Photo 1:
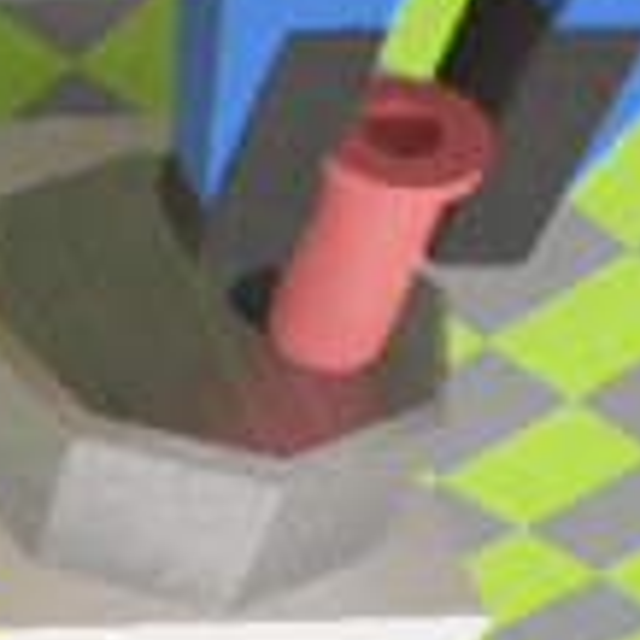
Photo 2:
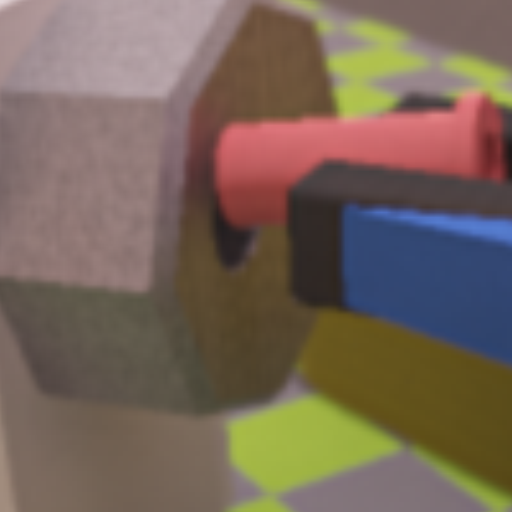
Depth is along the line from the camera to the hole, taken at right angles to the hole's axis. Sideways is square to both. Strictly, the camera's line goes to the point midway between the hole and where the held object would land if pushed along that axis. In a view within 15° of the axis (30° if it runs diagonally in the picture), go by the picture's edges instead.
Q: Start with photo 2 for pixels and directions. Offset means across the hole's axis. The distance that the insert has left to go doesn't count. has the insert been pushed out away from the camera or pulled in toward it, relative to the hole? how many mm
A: pulled in toward the camera, 3.1 mm
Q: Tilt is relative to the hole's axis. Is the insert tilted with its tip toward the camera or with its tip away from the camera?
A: It's tilted 3° with its tip toward the camera.
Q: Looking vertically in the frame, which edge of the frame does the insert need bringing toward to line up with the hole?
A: The bottom edge
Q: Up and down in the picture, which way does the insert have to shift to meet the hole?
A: Down
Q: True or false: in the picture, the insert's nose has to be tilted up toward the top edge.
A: True
